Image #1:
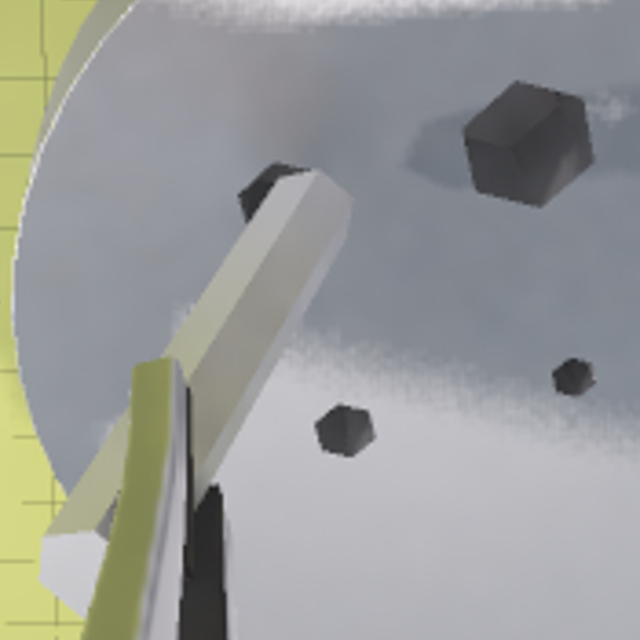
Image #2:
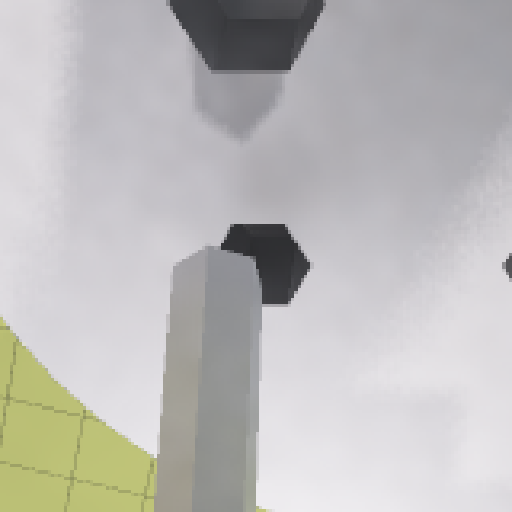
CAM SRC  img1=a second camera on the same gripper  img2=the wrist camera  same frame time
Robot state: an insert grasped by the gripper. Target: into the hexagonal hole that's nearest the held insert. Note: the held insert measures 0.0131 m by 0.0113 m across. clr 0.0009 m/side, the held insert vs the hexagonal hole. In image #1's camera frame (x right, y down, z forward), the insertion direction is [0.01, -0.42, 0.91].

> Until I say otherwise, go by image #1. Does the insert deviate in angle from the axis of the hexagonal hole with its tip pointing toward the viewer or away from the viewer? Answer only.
Toward

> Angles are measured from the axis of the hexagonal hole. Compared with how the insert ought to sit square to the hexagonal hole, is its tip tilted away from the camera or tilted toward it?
Toward it

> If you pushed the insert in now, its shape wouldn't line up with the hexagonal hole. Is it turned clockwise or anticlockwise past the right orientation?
It's turned clockwise past it.

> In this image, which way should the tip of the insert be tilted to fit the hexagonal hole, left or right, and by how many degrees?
Left, 21 degrees

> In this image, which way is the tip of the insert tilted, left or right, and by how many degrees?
Right, 21 degrees

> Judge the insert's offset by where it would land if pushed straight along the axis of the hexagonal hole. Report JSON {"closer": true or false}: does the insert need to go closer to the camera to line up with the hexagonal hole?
{"closer": false}

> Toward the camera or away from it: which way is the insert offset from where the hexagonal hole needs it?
Toward

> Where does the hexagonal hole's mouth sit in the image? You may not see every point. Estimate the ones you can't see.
(285, 206)

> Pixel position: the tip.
(312, 207)

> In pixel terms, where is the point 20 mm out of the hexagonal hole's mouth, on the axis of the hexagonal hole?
(293, 259)

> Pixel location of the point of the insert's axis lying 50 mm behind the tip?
(196, 400)

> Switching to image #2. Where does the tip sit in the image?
(218, 278)

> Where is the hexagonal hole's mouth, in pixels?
(260, 265)

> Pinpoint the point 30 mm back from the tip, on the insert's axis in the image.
(208, 450)

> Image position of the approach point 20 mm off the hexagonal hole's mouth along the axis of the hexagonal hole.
(250, 326)

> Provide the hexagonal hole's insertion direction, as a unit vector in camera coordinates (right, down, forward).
[0.00, -0.57, 0.82]

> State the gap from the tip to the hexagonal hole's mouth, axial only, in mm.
14.2 mm

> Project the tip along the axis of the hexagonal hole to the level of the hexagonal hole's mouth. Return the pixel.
(227, 238)

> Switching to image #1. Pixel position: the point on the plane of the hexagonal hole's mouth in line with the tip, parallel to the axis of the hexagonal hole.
(306, 172)
